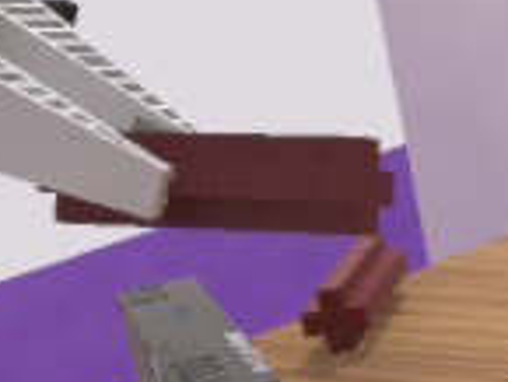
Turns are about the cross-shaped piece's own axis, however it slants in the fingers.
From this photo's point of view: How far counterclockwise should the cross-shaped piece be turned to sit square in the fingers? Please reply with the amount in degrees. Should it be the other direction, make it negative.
7
